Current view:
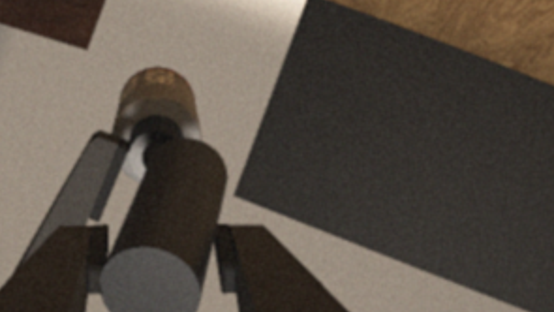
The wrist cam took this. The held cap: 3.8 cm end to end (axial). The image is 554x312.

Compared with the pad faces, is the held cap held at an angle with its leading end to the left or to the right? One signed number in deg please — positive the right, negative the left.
9.8

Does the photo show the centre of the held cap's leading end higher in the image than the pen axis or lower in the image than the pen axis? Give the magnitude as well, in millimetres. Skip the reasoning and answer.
0.1 mm higher

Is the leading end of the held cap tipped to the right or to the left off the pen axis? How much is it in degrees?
9.8 degrees right

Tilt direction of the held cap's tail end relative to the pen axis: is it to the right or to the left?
Left

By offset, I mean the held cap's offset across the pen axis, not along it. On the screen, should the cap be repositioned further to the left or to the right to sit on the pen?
It should be repositioned further to the left.

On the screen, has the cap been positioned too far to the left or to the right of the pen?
It has been positioned too far to the right.

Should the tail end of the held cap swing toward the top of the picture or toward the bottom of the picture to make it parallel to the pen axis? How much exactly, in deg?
10.8 degrees up

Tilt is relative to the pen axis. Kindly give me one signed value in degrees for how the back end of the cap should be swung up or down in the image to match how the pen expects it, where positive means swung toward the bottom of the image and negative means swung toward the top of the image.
-10.8°
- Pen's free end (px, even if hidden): (156, 169)
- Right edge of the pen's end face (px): (165, 168)
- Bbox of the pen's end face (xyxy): [146, 159, 165, 178]
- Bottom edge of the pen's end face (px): (156, 178)
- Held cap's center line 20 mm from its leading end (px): (170, 228)
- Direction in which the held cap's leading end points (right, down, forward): [0.14, -0.40, 0.90]
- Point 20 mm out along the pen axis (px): (155, 199)
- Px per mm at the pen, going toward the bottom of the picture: 5.3
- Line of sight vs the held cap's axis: 26.8 degrees
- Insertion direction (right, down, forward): [-0.03, -0.23, 0.97]
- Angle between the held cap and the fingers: 13.2 degrees
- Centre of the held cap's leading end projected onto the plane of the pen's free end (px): (187, 168)
